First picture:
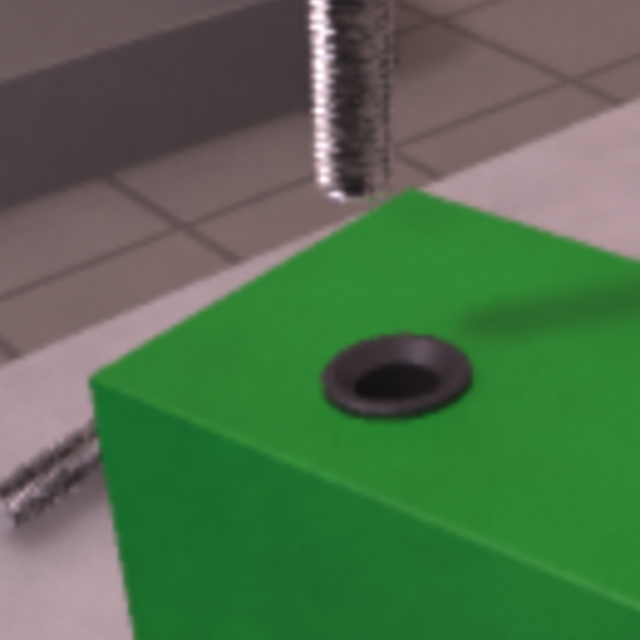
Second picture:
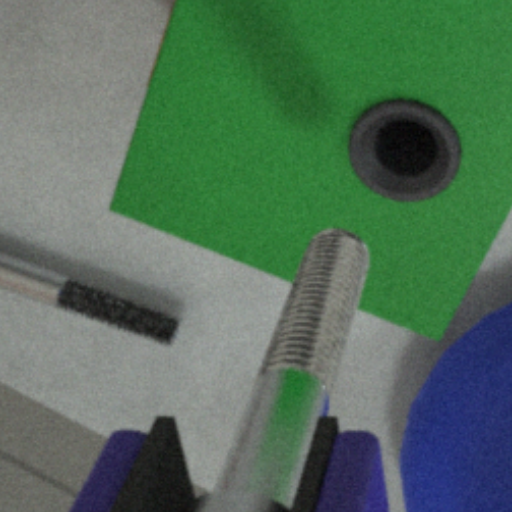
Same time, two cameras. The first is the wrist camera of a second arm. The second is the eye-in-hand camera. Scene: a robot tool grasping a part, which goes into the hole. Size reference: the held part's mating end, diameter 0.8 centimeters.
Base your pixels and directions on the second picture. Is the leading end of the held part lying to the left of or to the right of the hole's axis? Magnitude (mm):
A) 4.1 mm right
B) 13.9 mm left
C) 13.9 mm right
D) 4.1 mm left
D
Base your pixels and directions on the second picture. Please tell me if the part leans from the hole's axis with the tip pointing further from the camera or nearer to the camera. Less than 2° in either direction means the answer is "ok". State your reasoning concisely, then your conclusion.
Tip at [338, 254]
30 mm back along its center line: [287, 409]
If it were straight, that would be at [279, 426]
The difference has a component of 17.9 px nearer to the camera
At about 7.61 px/mm, that's 17.9 / 7.61 = 2.4 mm
Its rear end leans asin(2.4 / 30) = 5° that way, so its tip points further from the camera
Final answer: Further
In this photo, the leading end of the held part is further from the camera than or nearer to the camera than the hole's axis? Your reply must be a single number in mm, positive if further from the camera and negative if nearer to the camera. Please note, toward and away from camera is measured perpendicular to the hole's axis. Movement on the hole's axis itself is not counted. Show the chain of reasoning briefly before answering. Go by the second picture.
The second picture: tip at [338, 254], hole at [403, 154]
The first picture: tip at [355, 184], hole at [395, 369]
Let g be the gap along the axis, d the offset away from the second picture's camera, and s the offset to the right in the second picture
s ≈ -4.1 mm
In the second picture it looks 14.0 mm out along the axis: 0.5 g + 0.87 d + 0.02 s = 14.0
In the first picture it looks 18.8 mm out along the axis: 0.86 g + 0.31 d - 0.4 s = 18.8
Solving: g = 17.8 mm, d = 6.0 mm
Final answer: 6.0
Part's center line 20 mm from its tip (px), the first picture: [351, 3]
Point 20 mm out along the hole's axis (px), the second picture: [380, 235]
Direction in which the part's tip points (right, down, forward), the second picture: [0.02, -0.41, 0.91]
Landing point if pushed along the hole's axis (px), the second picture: [363, 182]
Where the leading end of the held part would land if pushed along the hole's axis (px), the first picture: [370, 337]
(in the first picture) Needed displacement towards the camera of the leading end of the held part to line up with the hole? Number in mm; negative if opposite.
7.0
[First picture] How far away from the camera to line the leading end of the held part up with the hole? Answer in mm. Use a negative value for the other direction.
-7.0
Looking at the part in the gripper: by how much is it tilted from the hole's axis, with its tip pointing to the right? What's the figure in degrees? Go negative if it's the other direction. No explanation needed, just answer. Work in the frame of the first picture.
-3
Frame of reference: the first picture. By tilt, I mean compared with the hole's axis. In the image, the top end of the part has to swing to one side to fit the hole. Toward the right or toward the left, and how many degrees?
Toward the left, 3°
